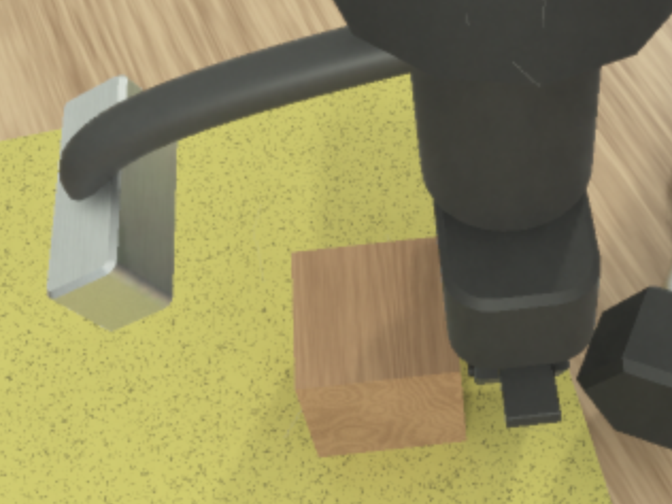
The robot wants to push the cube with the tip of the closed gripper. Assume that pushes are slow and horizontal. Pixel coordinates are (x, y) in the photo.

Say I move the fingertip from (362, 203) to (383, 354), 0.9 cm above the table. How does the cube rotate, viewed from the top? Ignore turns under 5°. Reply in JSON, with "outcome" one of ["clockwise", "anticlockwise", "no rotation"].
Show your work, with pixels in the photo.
In the photo, it goes mostly down.
The center of mass is at (380, 348). Projected to the push's height, it's at (385, 371).
The push's line passes through the center of mass.
Pushing down, through the center of mass, slides it with almost no turn.
Answer: {"outcome": "no rotation"}
